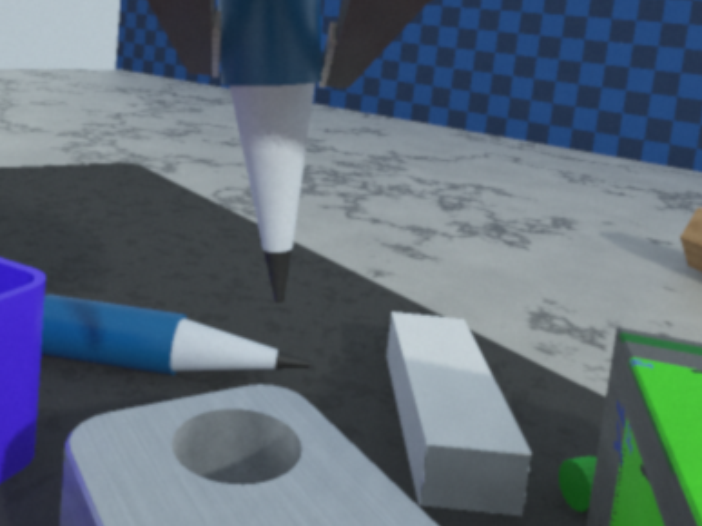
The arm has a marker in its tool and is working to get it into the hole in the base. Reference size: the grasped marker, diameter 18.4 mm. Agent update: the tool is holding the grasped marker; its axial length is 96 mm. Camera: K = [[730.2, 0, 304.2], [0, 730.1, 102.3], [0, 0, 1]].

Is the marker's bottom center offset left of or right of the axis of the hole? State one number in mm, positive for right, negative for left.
5

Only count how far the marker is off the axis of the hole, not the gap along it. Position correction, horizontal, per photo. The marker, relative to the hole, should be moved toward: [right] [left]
Left

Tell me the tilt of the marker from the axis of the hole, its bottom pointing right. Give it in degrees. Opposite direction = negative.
7

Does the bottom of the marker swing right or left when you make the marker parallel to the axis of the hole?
left

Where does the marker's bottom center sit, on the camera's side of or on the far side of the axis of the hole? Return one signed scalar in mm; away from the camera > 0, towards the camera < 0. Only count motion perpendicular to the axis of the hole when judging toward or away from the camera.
-1
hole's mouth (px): (237, 443)
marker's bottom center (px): (279, 300)
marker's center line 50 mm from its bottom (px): (270, 35)
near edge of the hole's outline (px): (232, 484)
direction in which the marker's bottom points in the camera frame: [0.03, 0.99, 0.11]
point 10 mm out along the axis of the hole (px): (242, 394)
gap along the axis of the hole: 30 mm
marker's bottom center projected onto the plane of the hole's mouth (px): (264, 447)
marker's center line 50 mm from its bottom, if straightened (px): (305, 36)
